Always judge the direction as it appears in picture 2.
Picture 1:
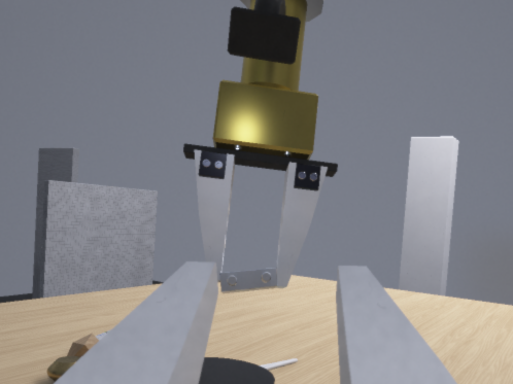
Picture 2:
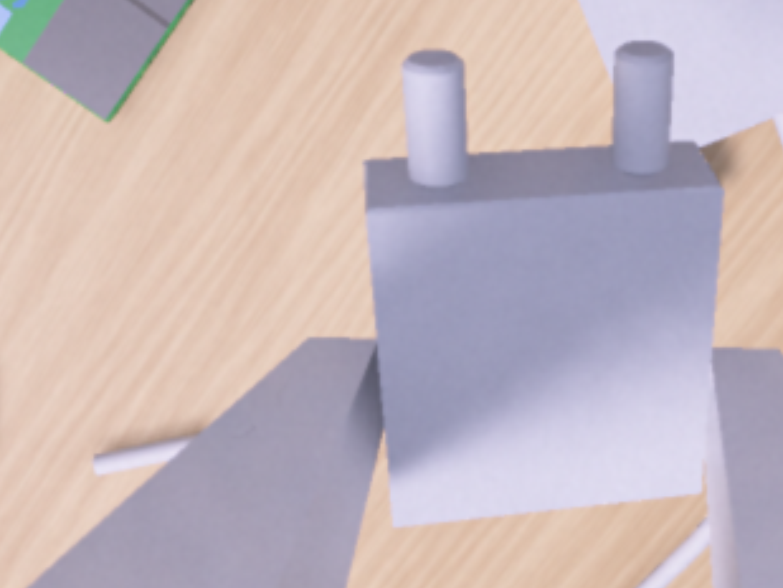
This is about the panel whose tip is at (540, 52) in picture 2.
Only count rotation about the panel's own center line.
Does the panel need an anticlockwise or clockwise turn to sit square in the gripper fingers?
Clockwise
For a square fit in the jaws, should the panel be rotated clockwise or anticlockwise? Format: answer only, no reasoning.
Clockwise
